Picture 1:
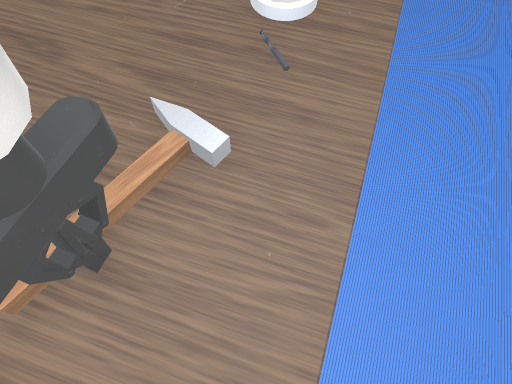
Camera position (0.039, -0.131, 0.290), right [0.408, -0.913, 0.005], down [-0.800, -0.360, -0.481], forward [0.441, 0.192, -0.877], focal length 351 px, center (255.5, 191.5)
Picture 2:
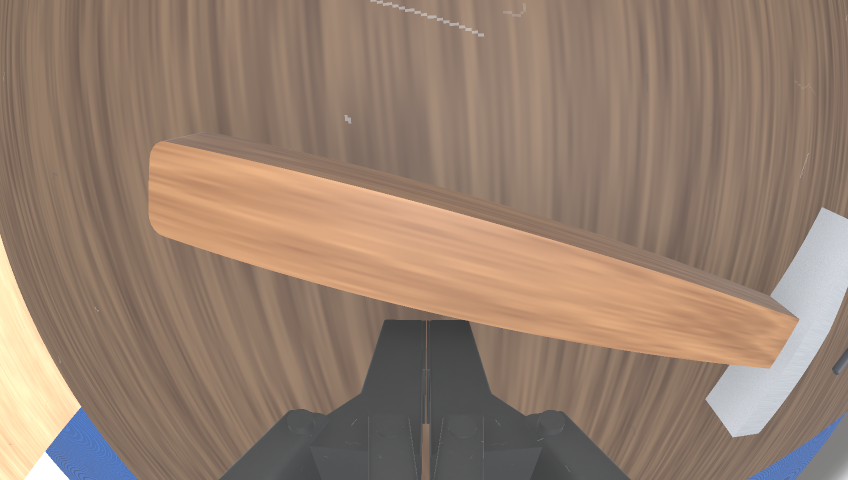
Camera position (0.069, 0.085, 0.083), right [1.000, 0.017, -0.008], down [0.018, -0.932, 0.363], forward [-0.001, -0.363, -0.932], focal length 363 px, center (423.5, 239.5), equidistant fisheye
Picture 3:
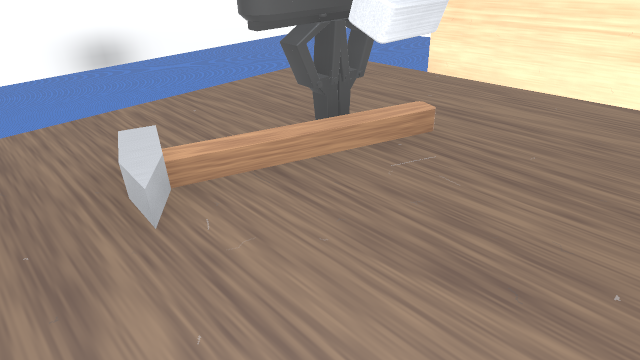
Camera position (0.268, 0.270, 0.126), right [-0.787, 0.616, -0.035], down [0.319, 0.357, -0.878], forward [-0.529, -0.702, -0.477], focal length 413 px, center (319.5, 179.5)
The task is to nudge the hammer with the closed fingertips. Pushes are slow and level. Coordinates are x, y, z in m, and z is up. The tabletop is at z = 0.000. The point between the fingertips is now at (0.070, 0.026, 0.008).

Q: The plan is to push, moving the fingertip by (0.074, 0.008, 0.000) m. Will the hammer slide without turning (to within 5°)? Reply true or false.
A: false

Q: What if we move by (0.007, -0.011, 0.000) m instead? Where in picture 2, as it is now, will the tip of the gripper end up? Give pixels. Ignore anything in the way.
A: (449, 379)

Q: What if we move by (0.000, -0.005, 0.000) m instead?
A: (425, 363)
